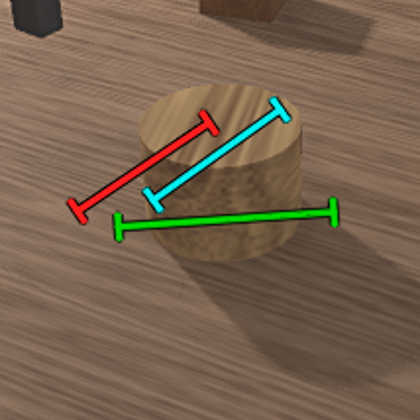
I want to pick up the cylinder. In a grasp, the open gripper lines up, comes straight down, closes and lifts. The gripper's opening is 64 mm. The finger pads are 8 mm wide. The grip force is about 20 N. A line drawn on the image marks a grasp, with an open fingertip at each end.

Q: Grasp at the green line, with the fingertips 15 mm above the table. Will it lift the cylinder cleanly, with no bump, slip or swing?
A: No
